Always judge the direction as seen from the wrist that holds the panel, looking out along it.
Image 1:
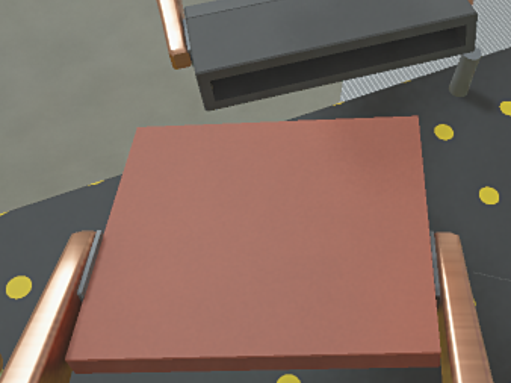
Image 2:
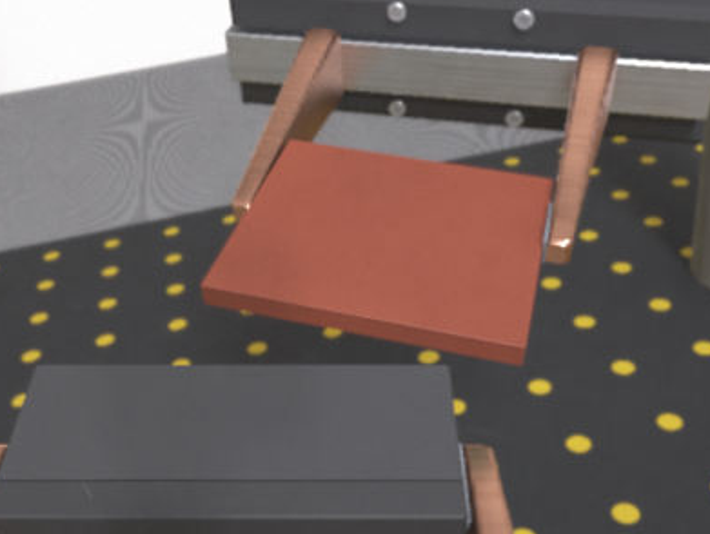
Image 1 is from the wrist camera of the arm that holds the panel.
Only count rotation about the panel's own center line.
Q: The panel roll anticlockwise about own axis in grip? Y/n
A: yes
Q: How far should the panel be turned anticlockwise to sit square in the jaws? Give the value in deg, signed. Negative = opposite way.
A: -3
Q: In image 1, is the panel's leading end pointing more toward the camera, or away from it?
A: away
